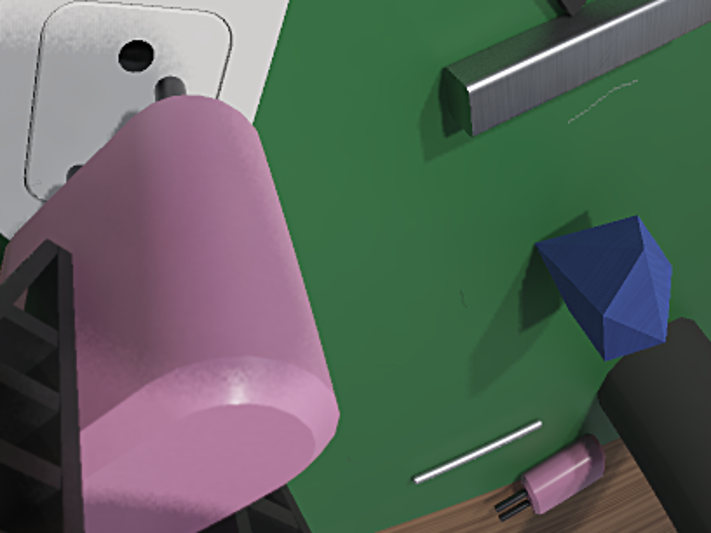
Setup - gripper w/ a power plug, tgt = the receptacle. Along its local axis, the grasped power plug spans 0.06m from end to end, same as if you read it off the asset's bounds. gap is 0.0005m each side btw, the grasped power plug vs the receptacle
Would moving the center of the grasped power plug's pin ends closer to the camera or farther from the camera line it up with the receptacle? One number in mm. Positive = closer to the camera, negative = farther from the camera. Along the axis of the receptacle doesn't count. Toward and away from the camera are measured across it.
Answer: -1
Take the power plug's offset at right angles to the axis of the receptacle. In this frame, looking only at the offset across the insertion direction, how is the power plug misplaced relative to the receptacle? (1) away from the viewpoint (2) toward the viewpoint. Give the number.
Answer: 2
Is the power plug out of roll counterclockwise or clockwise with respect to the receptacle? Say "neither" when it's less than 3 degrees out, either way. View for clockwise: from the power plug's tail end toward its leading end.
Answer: Clockwise
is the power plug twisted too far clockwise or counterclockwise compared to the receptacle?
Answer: clockwise
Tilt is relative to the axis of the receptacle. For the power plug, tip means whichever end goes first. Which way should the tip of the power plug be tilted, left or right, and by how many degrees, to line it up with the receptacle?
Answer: Left, 9 degrees
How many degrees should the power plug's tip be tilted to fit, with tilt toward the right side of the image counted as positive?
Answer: -9°
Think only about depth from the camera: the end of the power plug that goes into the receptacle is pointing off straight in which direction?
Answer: Away from the camera
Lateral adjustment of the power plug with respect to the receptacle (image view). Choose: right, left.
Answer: Right
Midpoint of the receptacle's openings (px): (125, 113)
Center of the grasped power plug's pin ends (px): (124, 132)
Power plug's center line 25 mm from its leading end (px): (127, 243)
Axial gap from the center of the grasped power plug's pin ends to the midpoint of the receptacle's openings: 6 mm
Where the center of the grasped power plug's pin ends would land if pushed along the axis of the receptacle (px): (116, 112)
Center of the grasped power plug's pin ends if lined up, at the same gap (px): (133, 133)
